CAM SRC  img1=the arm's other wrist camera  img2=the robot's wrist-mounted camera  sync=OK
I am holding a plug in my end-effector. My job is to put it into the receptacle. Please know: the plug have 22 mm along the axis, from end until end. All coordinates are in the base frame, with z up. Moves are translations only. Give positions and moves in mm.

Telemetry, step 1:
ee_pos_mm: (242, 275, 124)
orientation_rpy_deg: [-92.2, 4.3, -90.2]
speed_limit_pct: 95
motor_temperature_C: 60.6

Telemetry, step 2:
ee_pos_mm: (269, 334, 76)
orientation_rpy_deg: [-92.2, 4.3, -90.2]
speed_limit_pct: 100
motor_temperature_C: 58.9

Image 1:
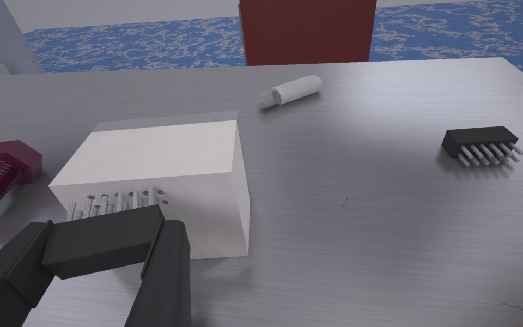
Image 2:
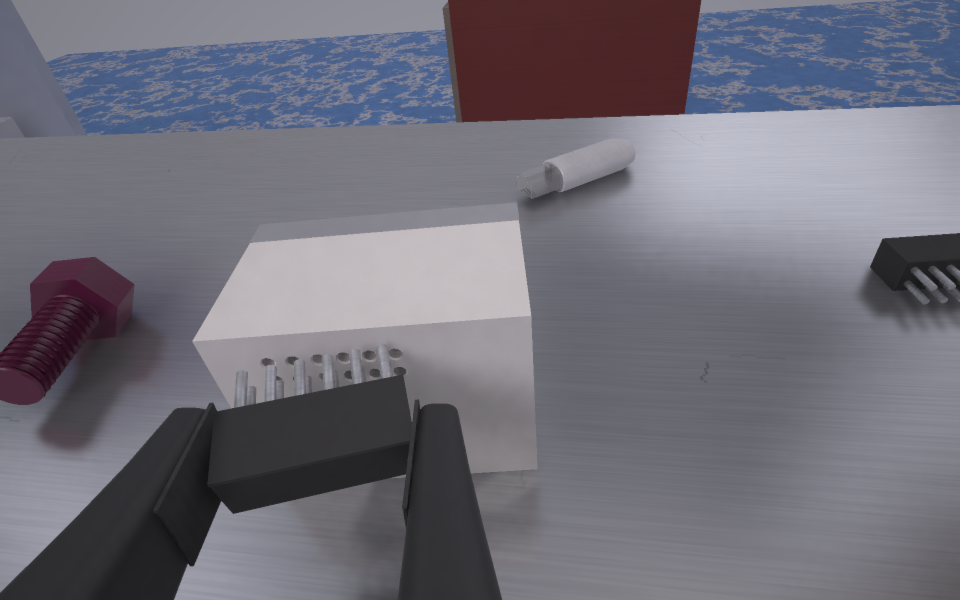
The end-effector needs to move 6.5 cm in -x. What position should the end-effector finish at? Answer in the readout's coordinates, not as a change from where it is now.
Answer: (204, 334, 76)
